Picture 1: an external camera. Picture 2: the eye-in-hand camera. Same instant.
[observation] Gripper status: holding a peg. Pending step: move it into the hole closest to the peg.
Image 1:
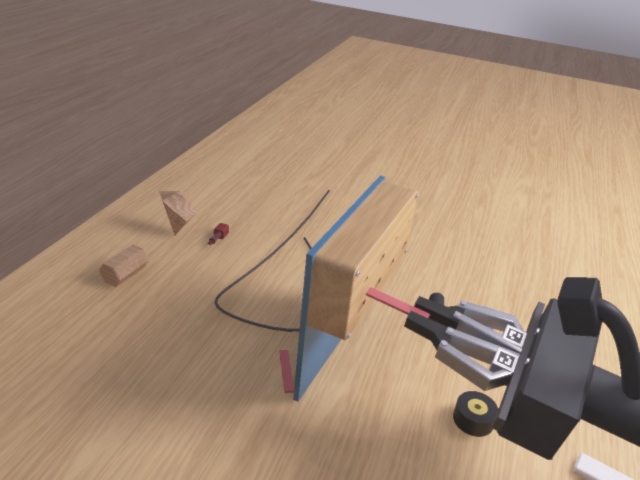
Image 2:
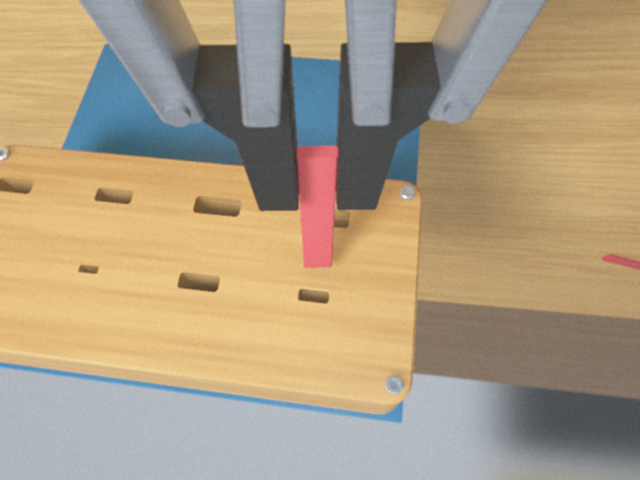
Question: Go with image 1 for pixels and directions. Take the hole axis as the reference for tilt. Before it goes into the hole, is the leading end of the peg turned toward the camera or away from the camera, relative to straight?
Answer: toward

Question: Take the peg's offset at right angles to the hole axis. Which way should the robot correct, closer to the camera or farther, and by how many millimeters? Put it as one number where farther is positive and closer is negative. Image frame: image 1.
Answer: -6.1 mm

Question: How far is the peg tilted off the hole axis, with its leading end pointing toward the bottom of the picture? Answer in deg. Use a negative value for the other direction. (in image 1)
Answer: -5

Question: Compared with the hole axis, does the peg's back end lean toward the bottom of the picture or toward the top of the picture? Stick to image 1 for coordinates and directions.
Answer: down

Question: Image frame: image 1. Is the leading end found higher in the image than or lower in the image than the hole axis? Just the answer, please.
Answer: lower

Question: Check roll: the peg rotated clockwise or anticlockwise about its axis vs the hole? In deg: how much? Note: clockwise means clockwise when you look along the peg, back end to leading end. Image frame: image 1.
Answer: 8° anticlockwise
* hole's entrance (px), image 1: (365, 280)
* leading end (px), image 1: (367, 290)
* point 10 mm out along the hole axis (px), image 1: (376, 284)
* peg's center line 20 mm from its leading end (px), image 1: (389, 300)
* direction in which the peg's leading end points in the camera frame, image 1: [-0.88, -0.39, 0.28]
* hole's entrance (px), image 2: (313, 295)
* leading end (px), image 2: (317, 263)
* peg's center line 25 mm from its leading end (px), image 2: (317, 222)
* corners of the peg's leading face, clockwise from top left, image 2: (303, 258), (331, 258), (331, 267), (303, 267)
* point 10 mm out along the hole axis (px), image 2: (312, 285)
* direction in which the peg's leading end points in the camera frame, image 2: [0.00, 0.49, 0.87]
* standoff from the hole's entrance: 3.3 mm
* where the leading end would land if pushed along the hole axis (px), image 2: (318, 266)
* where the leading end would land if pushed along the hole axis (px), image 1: (364, 289)
